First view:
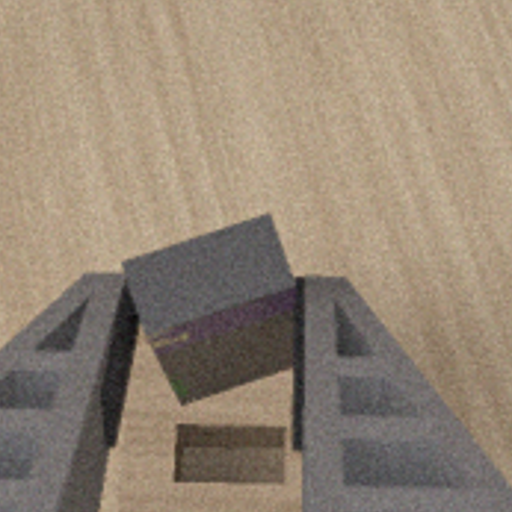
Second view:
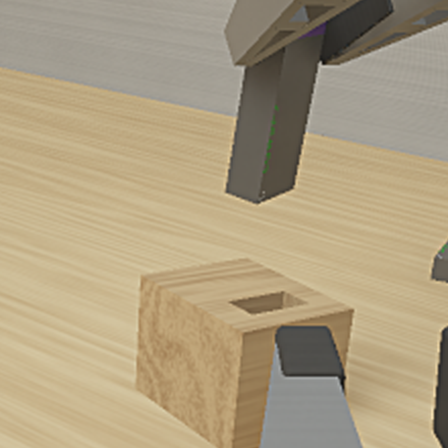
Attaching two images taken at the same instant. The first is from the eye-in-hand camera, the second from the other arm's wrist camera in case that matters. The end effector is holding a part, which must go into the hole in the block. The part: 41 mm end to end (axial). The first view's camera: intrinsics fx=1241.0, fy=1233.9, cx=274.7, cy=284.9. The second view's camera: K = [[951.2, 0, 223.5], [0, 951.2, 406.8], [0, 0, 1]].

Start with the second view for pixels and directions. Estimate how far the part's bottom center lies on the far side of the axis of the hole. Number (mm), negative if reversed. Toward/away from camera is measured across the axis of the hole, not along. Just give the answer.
5.4
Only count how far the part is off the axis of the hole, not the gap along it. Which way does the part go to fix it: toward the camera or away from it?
Toward the camera, 5.4 mm.
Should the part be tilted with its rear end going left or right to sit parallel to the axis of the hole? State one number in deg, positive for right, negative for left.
-5
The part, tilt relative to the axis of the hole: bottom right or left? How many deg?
left, 5°
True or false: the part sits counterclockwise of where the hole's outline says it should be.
True.
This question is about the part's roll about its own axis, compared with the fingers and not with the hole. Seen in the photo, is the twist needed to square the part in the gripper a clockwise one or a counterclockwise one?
It's a clockwise twist.
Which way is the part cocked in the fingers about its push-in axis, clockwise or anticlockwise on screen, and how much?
anticlockwise, 20°
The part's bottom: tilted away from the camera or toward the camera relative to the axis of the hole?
away
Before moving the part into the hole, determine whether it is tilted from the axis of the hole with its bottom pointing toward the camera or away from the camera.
away
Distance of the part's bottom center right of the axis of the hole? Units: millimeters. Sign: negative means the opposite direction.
-4.3
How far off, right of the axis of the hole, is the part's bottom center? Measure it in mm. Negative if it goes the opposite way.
-4.3
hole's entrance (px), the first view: [230, 454]
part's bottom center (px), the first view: [228, 358]
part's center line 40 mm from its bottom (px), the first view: [209, 276]
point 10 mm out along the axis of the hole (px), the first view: [227, 435]
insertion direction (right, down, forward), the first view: [0.00, 0.37, 0.93]
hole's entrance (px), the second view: [268, 302]
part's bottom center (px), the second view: [260, 191]
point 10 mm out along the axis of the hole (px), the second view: [273, 257]
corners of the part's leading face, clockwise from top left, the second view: [224, 192], [262, 178], [293, 189], [257, 205]
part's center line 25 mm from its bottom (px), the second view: [282, 68]
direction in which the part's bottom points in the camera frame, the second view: [-0.15, 0.83, 0.53]
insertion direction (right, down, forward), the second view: [-0.08, 0.89, 0.45]
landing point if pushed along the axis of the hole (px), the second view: [250, 292]
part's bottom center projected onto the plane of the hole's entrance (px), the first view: [234, 407]
